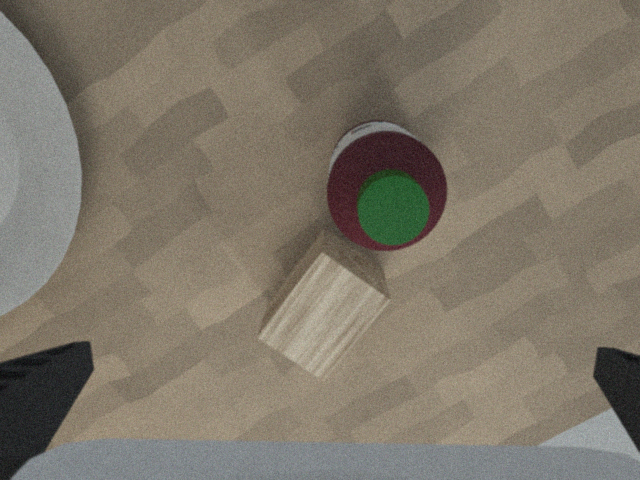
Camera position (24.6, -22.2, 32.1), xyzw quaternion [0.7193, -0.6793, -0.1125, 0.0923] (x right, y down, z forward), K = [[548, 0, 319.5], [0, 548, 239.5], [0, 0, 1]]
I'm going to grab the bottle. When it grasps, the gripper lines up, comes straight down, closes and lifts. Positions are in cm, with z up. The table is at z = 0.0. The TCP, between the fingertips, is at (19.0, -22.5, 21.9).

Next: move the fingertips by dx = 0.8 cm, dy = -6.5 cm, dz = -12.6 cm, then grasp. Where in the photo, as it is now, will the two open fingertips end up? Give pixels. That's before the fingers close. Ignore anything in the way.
(372, 203) and (622, 203)

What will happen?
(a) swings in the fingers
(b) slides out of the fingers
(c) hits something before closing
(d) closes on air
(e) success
c
